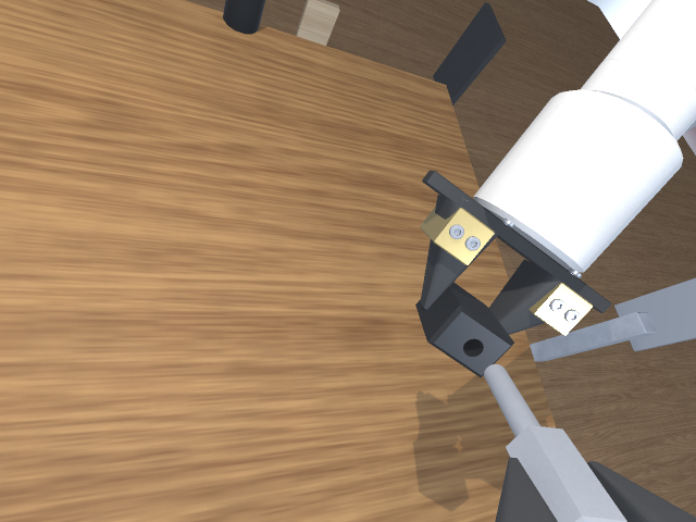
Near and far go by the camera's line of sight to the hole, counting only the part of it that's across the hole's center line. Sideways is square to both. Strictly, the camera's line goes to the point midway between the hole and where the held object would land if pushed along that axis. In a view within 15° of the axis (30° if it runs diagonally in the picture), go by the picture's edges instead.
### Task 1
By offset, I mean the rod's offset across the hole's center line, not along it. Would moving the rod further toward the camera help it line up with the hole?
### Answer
No
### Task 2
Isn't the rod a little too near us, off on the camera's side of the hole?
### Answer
Yes
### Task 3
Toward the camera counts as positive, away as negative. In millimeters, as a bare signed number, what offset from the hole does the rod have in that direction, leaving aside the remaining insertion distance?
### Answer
4.1
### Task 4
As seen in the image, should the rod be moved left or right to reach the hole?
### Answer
Left
